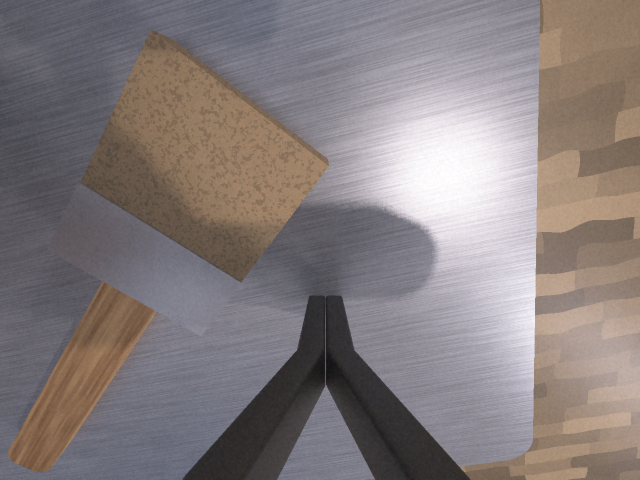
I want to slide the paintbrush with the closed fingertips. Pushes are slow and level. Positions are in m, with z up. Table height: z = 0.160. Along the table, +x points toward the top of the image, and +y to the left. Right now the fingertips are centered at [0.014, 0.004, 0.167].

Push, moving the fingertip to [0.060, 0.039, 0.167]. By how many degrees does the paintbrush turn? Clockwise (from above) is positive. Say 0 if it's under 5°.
-19

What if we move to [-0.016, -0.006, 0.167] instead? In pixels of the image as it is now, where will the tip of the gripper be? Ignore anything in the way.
[350, 380]

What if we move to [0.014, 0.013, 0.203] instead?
[288, 398]

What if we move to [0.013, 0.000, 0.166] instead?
[337, 313]
